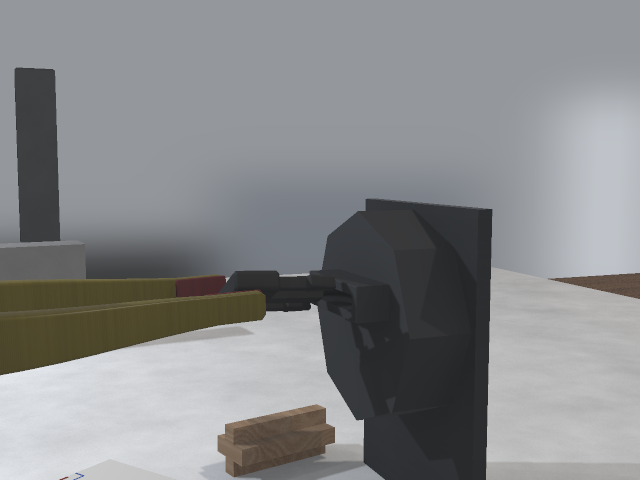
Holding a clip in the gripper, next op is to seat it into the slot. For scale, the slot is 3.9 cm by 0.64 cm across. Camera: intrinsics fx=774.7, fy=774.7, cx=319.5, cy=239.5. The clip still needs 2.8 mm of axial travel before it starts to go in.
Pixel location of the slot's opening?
(330, 295)

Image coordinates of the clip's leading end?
(320, 293)

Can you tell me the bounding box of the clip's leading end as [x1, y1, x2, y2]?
[306, 275, 336, 310]

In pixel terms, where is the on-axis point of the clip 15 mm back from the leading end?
(284, 294)

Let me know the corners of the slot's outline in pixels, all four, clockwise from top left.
(312, 280), (351, 295), (351, 312), (312, 295)

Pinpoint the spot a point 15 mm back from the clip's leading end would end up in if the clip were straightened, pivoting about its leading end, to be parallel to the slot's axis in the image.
(285, 296)

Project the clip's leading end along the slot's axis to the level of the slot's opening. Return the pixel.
(327, 293)

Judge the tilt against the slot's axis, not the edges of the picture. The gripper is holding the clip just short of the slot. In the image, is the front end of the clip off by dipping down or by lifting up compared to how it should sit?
down

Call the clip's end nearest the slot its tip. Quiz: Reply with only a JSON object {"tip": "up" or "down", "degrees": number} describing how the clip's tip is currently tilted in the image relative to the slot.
{"tip": "down", "degrees": 2}

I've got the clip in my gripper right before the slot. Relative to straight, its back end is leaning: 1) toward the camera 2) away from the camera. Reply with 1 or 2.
2

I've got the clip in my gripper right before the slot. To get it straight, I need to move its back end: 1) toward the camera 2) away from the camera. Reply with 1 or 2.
1

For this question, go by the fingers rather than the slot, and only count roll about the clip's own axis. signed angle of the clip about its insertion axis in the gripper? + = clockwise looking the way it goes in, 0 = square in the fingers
-24°

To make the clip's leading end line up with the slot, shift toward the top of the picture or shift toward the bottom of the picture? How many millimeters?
0.9 mm down

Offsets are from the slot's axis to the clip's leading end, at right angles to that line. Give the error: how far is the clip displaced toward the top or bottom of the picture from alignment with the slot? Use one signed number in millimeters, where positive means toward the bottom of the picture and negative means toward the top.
-0.9 mm

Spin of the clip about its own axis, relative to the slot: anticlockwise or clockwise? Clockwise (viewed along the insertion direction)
Anticlockwise

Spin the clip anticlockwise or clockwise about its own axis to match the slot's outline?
Clockwise

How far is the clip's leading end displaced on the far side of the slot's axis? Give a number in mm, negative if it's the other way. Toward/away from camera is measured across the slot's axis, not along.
+3.4

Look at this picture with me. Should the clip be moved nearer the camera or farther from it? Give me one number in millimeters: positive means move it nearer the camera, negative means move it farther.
+3.4 mm
